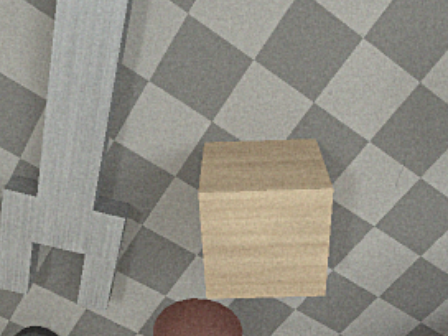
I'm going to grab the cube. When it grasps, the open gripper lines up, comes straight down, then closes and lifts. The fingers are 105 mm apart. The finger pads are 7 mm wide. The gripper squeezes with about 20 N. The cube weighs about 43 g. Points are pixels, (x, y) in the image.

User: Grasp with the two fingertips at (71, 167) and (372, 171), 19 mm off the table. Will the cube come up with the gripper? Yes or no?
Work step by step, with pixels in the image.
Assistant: Way in: clear.
The fingers overlap it by 23 mm from their tips.
Width at the pads: 43 mm
Once gripped, the pads press on it about 5° from head-on.
Weight: about 43 g
Center of mass: (262, 216), 19 mm horizontally from the middle of where it's gripped
The pads can hold that.
Answer: Yes
